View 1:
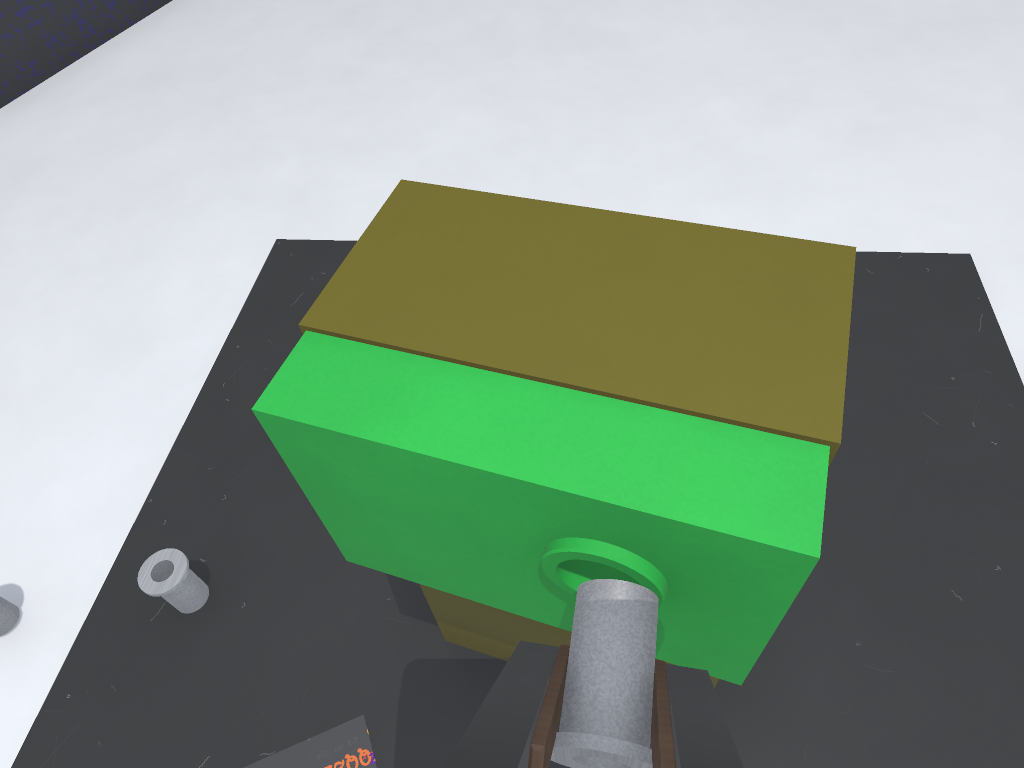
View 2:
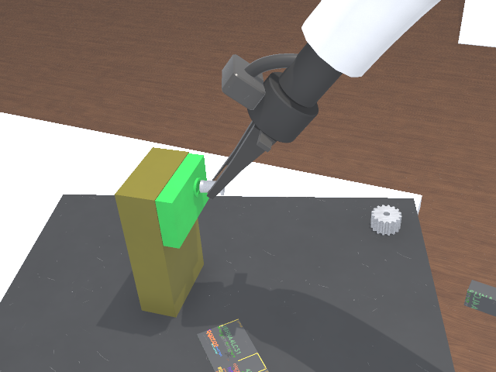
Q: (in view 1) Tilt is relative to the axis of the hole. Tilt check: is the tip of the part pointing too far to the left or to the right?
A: left
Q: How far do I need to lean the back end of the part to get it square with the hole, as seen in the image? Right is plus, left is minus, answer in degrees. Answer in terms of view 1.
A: -8.8°
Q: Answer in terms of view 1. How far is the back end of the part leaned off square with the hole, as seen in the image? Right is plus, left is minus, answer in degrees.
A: 8.8°
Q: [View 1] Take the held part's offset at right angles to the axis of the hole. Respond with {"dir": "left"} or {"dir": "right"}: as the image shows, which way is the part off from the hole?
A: {"dir": "right"}
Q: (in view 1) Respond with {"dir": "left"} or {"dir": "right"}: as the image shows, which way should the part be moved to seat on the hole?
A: {"dir": "left"}
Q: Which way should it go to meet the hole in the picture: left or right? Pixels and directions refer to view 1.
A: Left
